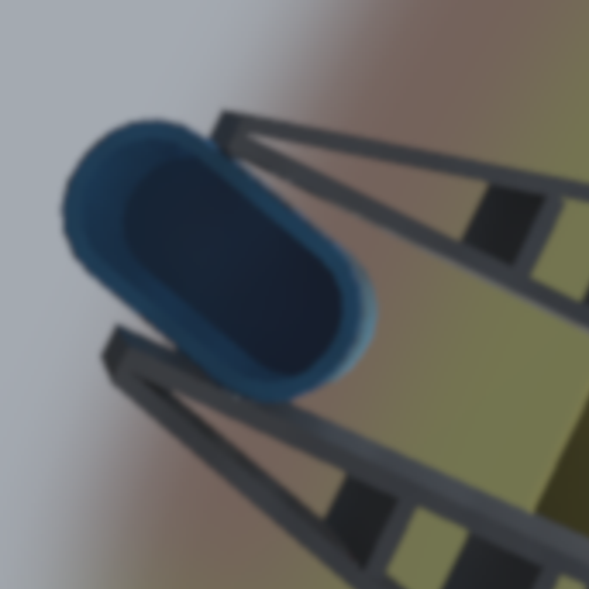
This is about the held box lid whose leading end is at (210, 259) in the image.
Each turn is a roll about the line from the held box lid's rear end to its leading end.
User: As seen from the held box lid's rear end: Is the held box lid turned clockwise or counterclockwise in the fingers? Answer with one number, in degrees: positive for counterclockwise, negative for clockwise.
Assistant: 13.4
